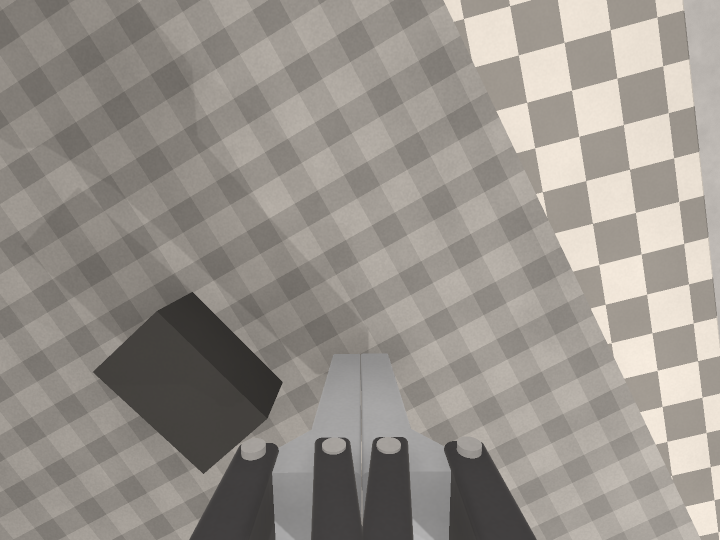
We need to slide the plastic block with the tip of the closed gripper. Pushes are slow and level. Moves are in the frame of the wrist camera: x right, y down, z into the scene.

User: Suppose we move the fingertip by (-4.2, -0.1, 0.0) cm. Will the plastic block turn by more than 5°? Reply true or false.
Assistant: true

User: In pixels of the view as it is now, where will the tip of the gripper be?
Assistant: (231, 373)

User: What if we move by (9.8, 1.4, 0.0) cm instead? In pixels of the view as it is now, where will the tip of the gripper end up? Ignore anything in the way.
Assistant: (664, 419)
